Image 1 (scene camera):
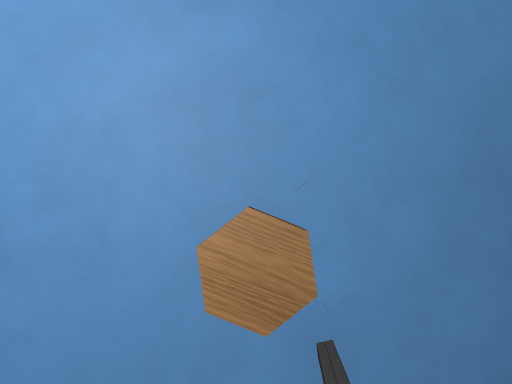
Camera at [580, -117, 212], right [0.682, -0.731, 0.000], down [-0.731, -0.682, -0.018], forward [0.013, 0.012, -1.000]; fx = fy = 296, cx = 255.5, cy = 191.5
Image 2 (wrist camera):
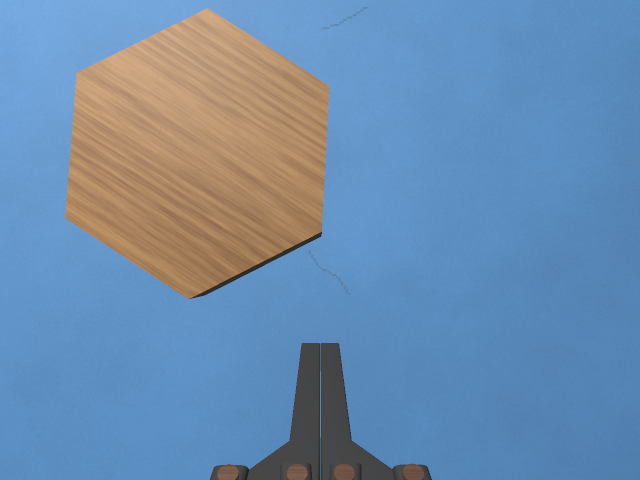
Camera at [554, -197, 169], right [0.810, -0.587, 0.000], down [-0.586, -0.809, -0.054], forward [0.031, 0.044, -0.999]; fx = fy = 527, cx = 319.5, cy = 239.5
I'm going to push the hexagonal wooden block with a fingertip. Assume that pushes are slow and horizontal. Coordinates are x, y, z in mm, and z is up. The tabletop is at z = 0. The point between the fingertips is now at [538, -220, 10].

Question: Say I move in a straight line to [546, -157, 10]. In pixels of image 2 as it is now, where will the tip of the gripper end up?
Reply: [219, 178]

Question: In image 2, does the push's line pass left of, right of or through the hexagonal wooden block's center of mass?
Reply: Through it

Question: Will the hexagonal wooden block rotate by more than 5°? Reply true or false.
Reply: false
